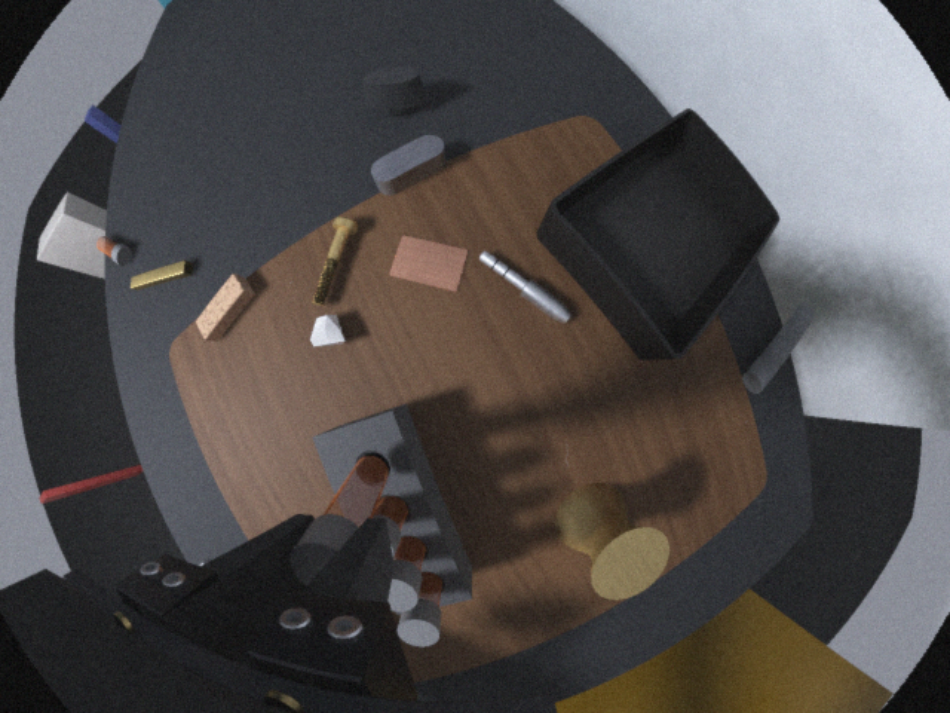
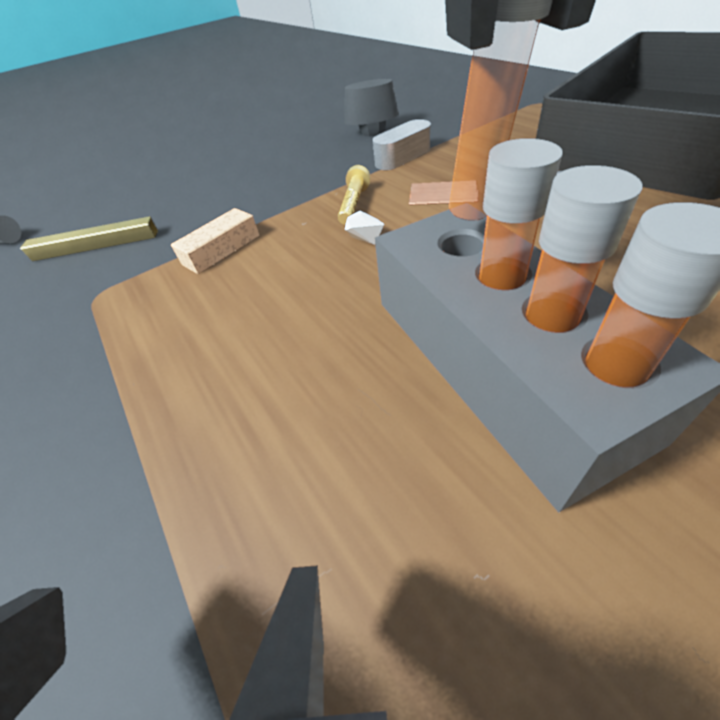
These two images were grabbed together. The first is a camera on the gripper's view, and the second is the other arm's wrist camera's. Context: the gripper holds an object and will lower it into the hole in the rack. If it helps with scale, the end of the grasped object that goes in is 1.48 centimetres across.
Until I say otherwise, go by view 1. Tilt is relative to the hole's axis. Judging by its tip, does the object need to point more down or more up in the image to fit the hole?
down
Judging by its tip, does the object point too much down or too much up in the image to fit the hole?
up
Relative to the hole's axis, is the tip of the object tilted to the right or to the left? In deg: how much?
4° left
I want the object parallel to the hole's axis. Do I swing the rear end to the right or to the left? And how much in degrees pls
4° left
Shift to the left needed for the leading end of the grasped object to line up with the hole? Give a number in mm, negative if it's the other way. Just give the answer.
2.5
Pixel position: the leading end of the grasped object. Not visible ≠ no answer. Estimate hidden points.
[372, 470]
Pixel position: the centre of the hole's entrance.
[373, 468]
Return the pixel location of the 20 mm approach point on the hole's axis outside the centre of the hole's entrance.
[360, 482]
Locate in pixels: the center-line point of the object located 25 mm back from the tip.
[358, 496]
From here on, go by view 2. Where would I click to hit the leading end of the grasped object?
[469, 209]
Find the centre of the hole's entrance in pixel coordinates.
[462, 242]
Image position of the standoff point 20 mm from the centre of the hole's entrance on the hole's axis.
[466, 189]
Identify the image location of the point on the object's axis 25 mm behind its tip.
[485, 135]
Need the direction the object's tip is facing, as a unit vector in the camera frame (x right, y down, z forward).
[0.04, 0.59, 0.81]
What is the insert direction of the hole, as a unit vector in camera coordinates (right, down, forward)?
[0.12, 0.66, 0.74]
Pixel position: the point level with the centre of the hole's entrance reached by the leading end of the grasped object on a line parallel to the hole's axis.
[467, 237]
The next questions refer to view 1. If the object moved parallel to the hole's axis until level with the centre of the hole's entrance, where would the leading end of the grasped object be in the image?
[378, 464]
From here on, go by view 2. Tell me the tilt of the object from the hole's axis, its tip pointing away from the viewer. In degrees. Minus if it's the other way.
4
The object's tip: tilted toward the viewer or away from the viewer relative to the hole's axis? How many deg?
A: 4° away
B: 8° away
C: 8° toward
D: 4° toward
A
